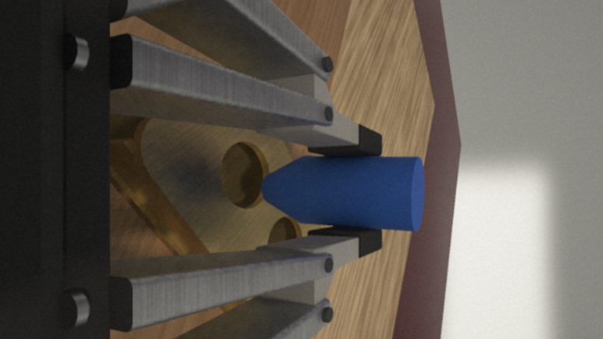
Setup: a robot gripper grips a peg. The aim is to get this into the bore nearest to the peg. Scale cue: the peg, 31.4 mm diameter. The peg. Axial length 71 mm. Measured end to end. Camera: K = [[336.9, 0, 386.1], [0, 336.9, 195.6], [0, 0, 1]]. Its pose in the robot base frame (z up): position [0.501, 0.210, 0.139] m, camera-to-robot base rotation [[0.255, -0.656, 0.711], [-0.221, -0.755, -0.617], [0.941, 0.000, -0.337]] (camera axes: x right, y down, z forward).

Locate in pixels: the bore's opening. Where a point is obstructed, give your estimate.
(247, 175)

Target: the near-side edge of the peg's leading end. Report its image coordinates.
(261, 188)

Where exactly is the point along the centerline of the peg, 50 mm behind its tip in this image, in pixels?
(370, 192)

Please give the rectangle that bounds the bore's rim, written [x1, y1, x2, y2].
[220, 141, 269, 208]

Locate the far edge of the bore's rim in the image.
(269, 175)

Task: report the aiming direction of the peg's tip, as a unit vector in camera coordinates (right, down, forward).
[-0.96, -0.04, 0.26]

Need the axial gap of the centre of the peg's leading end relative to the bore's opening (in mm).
9.6 mm

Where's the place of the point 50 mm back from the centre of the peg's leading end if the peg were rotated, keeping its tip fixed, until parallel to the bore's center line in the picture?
(367, 187)

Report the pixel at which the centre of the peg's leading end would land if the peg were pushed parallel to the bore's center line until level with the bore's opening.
(254, 188)

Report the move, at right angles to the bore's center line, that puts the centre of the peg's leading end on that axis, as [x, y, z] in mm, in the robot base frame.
[0.5, 7.7, 0.0]

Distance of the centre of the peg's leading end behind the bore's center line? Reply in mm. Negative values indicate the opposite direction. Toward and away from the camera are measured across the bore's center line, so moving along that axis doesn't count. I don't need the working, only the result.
4.3

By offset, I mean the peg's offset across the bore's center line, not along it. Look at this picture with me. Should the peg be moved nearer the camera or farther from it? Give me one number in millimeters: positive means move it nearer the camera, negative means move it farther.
+4.3 mm

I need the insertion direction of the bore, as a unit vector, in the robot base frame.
[0.00, 0.00, -1.00]

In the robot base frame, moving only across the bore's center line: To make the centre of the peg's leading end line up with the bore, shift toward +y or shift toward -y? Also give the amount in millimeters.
+y, 7.7 mm

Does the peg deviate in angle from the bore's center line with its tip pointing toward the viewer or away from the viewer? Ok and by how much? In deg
Toward, 4°

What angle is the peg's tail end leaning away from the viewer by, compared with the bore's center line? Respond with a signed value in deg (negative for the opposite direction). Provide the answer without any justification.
4
